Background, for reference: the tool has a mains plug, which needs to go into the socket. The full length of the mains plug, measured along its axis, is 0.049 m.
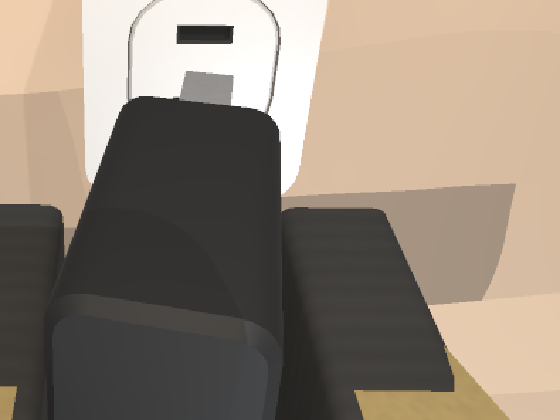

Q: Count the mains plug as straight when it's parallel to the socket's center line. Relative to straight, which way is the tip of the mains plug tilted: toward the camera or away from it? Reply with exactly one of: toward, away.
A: away
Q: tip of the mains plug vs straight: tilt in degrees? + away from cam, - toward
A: +9°
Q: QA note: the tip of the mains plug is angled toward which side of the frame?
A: Right
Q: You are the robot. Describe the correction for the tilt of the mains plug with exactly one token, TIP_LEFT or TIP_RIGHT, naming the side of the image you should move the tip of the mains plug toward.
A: TIP_LEFT
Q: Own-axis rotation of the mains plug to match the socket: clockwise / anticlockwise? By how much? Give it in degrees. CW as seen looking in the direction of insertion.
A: 0°
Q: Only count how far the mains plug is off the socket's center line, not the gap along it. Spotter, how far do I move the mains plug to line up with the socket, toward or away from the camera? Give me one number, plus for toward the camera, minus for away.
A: +1.0 mm
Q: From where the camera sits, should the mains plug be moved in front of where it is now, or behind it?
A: in front
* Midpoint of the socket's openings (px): [202, 71]
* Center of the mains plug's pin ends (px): [206, 118]
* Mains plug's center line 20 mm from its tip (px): [191, 210]
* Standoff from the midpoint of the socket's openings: 9.5 mm
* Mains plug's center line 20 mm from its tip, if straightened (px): [223, 230]
